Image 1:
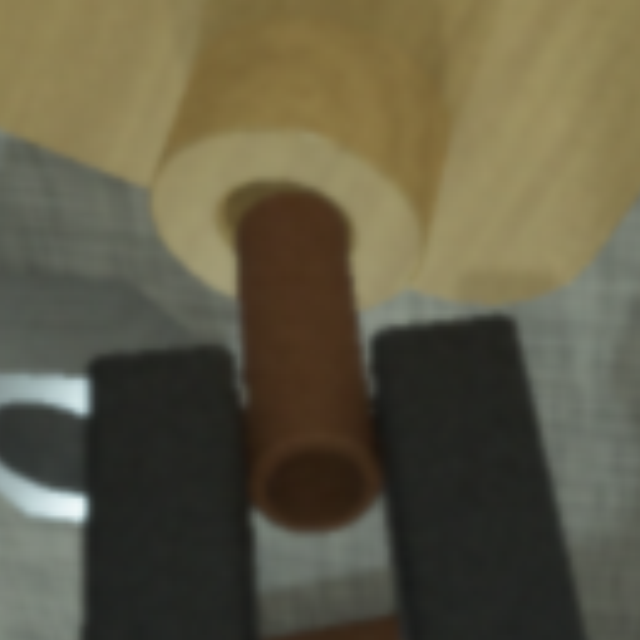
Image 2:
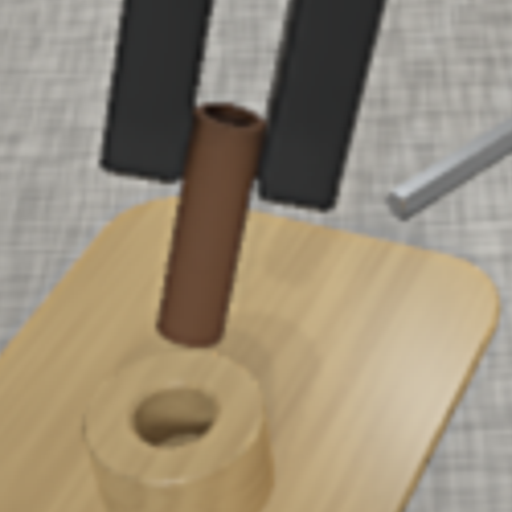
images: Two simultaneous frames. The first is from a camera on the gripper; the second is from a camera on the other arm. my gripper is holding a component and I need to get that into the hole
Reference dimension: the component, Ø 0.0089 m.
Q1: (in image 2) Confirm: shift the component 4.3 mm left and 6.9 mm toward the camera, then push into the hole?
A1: No. Swing the component's back end 19.0° left and 11.6° toward the camera, pivoting on its leading end. Then make that move, and slide it straight in.
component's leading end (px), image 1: (290, 238)
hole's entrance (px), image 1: (285, 228)
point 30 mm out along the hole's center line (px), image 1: (199, 519)
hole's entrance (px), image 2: (173, 413)
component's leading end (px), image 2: (189, 330)
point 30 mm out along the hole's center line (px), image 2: (135, 239)
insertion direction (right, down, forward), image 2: [0.04, 0.71, 0.70]
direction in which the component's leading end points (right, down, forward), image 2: [-0.23, 0.85, 0.47]
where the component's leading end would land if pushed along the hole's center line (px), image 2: (197, 371)
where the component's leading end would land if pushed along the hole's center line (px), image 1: (310, 170)
